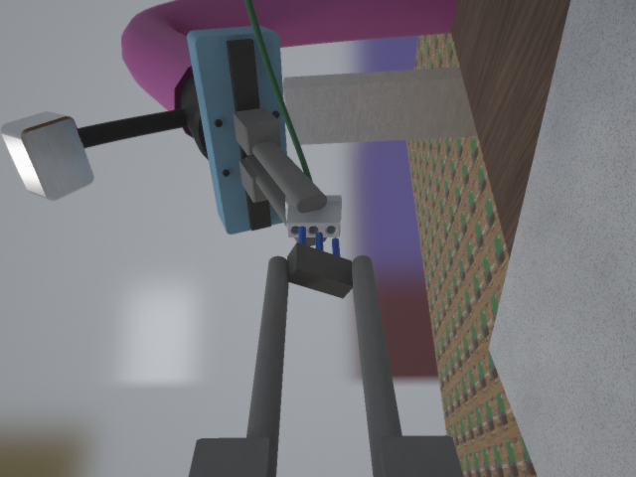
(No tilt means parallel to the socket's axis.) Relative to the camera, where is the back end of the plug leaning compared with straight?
Away from the camera

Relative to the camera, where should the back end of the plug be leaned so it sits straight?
Toward the camera

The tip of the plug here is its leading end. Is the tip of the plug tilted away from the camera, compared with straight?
No

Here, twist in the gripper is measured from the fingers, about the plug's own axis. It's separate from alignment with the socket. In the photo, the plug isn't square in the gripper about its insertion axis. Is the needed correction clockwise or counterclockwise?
Counterclockwise

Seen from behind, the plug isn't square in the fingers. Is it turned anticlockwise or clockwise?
clockwise

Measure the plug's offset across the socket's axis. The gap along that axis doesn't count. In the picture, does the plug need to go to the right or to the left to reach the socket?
It needs to go to the left.

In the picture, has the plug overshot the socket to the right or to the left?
It has overshot to the right.

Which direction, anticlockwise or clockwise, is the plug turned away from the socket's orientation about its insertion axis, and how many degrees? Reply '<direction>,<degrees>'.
clockwise,27

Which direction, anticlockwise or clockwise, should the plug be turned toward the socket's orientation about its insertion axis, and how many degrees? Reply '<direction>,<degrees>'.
anticlockwise,27

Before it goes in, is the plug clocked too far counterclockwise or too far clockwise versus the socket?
clockwise

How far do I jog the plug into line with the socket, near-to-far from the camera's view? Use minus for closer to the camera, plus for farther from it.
+4.0 mm
